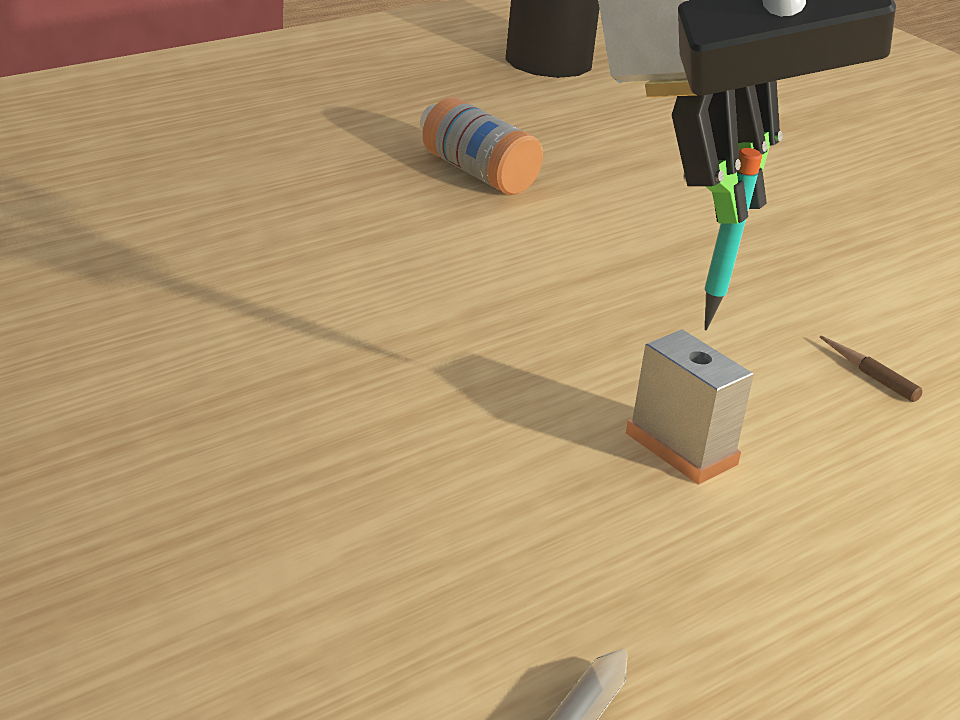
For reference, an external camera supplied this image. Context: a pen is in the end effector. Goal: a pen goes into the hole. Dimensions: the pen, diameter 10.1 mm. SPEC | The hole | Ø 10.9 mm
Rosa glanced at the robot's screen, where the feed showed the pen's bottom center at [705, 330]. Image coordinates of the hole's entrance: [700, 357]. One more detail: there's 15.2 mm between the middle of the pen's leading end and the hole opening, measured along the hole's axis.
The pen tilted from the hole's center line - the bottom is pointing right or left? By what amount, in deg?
3° left
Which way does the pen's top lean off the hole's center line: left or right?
Right
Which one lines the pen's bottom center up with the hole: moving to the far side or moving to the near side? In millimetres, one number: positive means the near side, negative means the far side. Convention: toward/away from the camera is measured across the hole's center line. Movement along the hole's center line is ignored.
-0.4
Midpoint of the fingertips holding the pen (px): [742, 213]
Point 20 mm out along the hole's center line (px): [707, 320]
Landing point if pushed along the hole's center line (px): [700, 358]
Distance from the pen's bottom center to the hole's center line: 0.4 mm
